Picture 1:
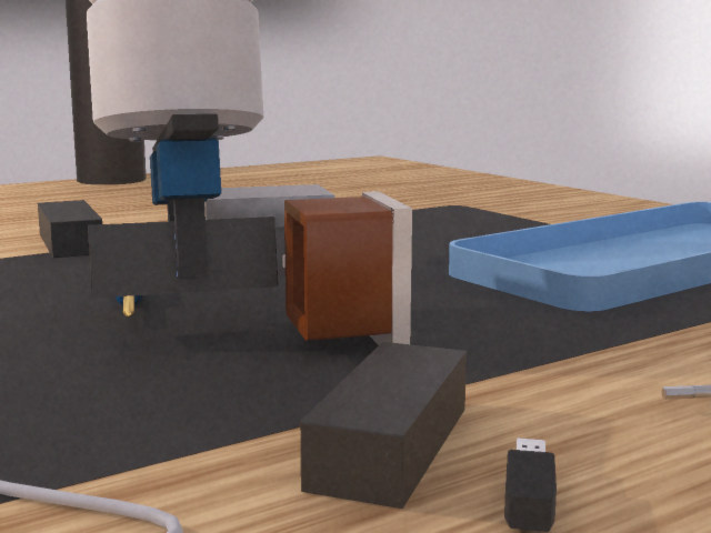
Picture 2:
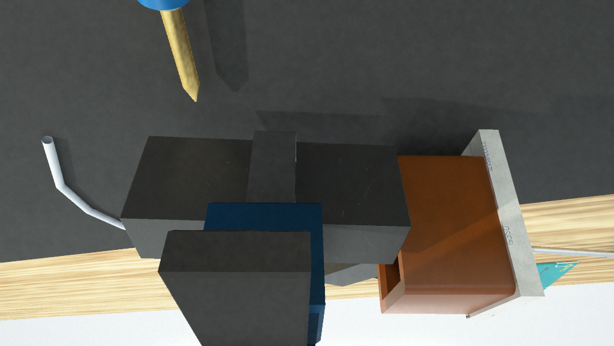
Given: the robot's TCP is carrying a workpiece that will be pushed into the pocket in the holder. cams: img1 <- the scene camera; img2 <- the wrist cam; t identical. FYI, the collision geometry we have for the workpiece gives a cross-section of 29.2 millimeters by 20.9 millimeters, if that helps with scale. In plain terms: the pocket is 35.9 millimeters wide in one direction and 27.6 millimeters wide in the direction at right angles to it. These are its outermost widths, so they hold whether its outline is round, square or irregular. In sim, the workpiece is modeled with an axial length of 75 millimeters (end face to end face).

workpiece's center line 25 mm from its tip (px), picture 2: (312, 201)
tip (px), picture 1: (273, 251)
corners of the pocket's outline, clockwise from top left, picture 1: (287, 217), (302, 230), (303, 321), (288, 302)
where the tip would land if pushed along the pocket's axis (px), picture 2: (404, 204)
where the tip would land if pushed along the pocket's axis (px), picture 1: (280, 251)
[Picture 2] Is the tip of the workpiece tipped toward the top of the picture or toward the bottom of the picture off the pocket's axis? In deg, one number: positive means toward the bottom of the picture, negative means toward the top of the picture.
1.4
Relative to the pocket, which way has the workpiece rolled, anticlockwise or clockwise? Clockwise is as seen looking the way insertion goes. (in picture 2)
anticlockwise
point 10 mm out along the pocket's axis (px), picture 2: (358, 236)
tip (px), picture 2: (394, 204)
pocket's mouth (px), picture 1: (295, 268)
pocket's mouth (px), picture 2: (384, 237)
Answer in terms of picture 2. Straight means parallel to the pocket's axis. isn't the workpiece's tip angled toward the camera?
no
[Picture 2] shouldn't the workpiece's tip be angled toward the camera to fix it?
yes
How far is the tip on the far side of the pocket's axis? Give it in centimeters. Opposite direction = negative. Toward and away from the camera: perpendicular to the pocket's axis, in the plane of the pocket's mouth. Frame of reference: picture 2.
-2.88
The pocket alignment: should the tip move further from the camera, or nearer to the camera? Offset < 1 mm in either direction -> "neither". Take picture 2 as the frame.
further
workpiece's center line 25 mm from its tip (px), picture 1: (214, 254)
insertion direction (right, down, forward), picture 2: [1.00, 0.01, 0.02]
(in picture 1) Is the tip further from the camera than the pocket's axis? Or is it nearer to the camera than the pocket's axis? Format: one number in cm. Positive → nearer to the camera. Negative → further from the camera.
-2.99
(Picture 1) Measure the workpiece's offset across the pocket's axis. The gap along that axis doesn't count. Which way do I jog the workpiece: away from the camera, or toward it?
toward
